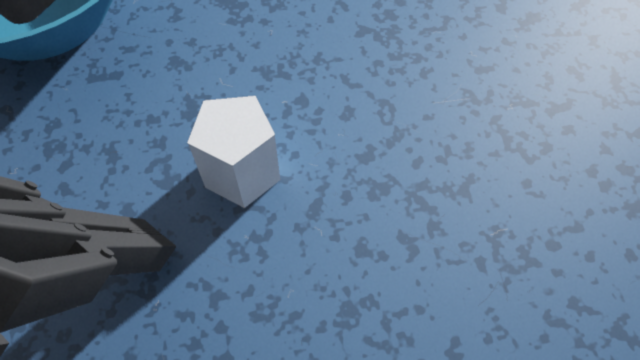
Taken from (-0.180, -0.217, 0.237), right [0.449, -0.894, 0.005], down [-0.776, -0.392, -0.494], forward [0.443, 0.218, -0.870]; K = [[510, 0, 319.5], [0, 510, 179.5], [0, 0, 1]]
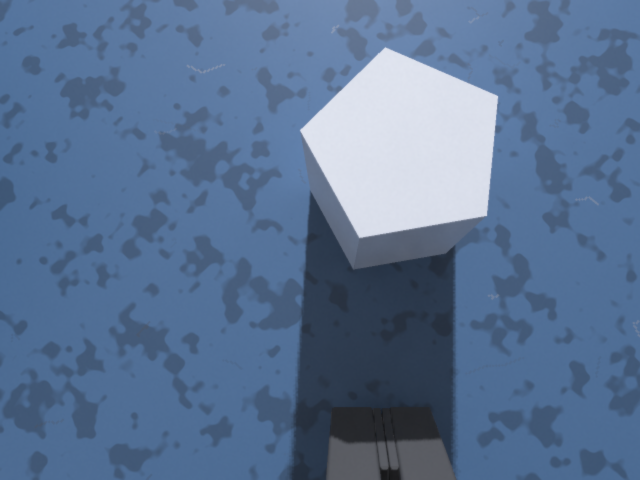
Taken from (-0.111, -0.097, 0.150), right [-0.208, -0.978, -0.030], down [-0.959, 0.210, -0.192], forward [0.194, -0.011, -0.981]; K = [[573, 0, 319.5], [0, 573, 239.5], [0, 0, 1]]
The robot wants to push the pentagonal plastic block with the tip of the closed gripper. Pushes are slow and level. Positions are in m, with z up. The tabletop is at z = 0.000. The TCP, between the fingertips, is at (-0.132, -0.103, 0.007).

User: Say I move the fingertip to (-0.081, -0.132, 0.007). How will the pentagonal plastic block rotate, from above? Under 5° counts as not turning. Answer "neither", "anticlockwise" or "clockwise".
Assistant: anticlockwise

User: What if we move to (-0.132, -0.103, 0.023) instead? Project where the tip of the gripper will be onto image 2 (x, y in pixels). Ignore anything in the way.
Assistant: (386, 445)

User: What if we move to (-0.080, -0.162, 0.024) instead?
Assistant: (588, 154)

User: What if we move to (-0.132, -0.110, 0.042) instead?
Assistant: (432, 454)
